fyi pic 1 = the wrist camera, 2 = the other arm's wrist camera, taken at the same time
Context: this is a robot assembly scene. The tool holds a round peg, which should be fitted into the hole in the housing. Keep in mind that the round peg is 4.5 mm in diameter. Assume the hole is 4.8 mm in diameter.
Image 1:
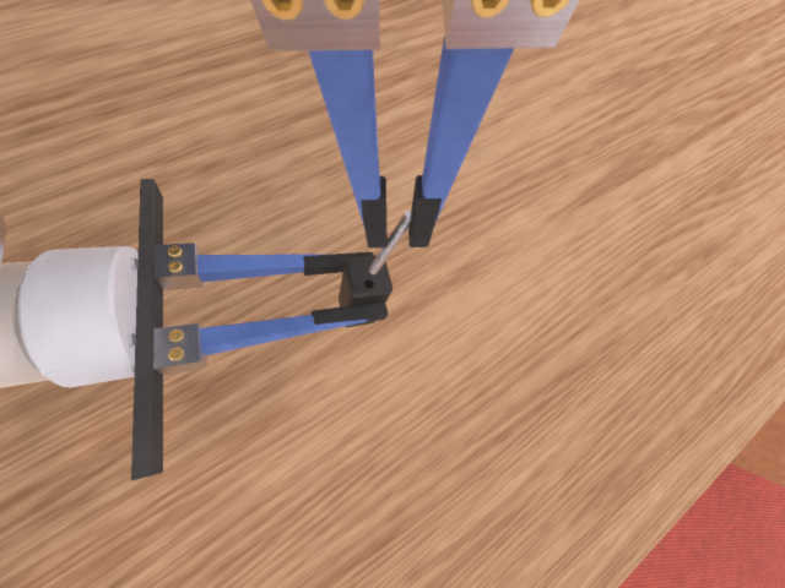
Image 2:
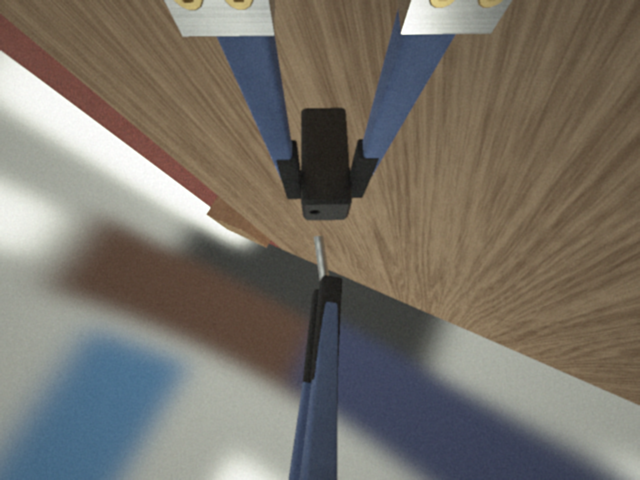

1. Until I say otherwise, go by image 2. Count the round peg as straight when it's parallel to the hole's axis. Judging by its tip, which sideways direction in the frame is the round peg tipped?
Left
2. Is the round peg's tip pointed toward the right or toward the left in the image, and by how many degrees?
Toward the left, 7°
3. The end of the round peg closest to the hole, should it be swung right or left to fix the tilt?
It should be swung right.
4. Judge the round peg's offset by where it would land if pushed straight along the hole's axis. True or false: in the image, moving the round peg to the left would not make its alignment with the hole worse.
True
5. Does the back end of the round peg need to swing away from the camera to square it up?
No
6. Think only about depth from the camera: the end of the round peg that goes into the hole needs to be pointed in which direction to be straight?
Away from the camera
